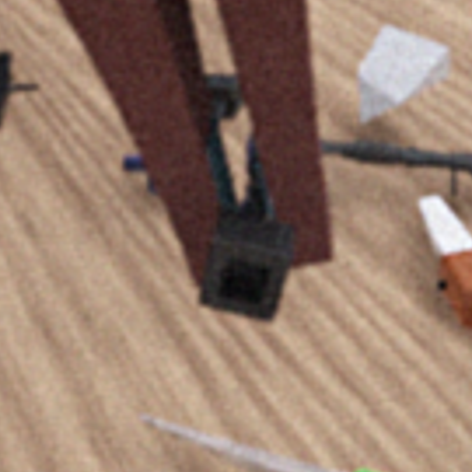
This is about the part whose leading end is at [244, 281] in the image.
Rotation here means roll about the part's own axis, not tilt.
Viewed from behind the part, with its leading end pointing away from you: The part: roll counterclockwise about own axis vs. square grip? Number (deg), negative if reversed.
27

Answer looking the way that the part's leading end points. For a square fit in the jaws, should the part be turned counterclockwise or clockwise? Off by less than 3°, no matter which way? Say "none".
clockwise

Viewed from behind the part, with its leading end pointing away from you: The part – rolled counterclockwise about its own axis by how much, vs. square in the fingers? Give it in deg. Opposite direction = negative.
27

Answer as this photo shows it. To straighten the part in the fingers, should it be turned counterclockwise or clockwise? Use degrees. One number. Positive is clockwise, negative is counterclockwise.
-27

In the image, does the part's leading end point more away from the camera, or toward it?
toward
